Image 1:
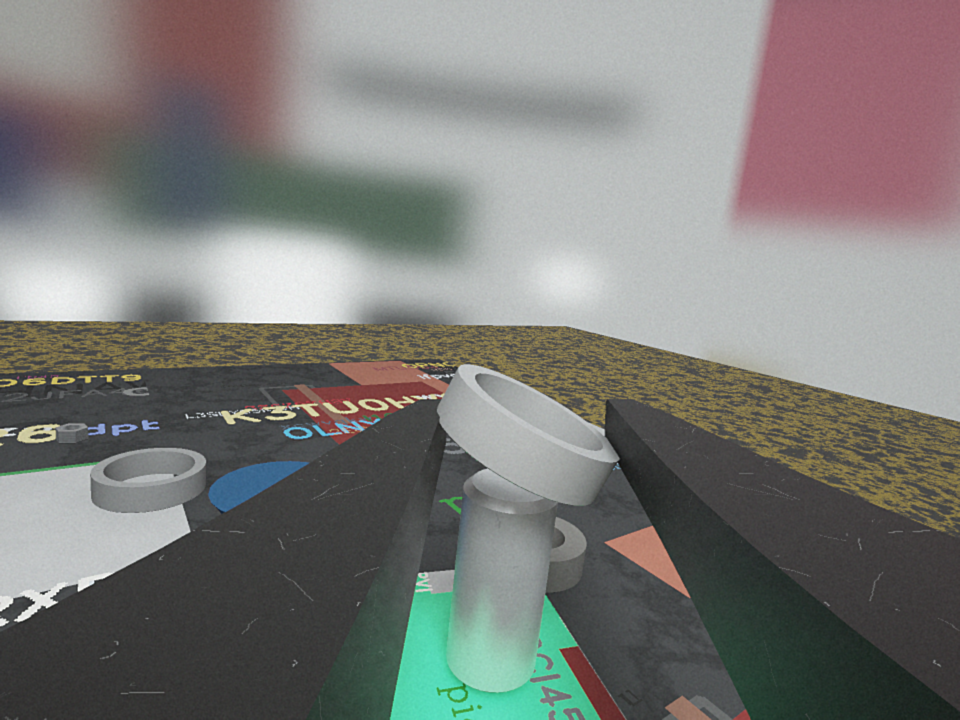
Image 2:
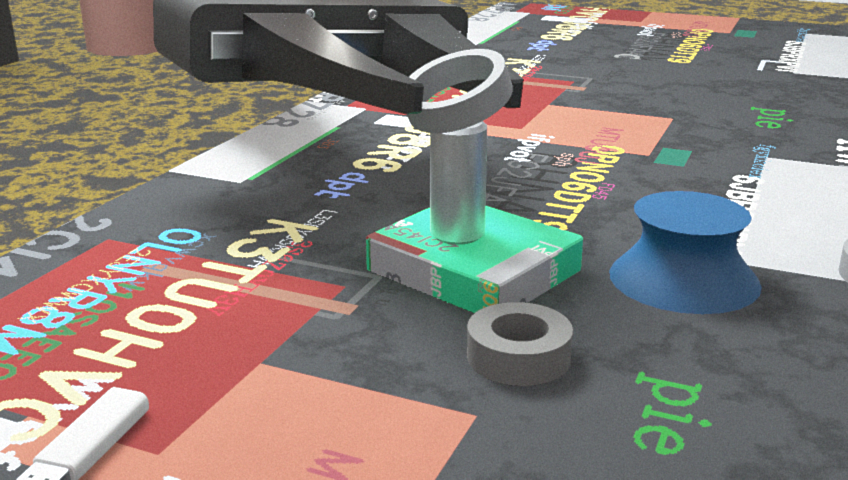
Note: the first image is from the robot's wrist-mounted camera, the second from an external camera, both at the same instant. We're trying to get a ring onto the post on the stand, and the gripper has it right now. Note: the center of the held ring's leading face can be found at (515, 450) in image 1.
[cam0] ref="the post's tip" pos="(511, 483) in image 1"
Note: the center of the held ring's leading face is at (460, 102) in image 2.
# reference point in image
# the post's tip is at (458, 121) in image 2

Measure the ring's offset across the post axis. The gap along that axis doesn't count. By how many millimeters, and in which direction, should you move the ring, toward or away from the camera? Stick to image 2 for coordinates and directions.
1.1 mm away from the camera
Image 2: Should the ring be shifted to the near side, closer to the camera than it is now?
No
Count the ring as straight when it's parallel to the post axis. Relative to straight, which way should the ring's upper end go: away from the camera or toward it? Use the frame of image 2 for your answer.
Its upper end should go away from the camera.
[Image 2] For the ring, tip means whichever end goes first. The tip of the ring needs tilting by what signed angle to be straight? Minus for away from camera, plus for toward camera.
+12°
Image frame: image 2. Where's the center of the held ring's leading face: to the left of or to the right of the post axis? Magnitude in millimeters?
0.6 mm right
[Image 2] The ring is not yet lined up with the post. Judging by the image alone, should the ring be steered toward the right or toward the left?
Toward the left
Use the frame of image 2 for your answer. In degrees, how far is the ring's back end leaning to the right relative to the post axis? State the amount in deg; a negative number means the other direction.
-18
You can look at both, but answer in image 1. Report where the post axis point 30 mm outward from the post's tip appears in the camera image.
(526, 366)
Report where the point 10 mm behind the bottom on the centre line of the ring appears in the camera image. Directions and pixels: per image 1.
(535, 416)
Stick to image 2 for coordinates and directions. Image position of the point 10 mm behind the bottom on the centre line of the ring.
(452, 81)
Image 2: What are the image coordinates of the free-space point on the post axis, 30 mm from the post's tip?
(459, 49)
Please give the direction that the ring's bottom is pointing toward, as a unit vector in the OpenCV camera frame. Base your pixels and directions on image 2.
[0.32, 0.76, 0.56]
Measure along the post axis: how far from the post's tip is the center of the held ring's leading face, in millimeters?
8.3 mm
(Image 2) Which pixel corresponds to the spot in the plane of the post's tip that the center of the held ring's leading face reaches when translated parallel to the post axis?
(460, 122)
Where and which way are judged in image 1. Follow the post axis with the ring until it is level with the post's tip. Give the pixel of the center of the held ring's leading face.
(511, 481)
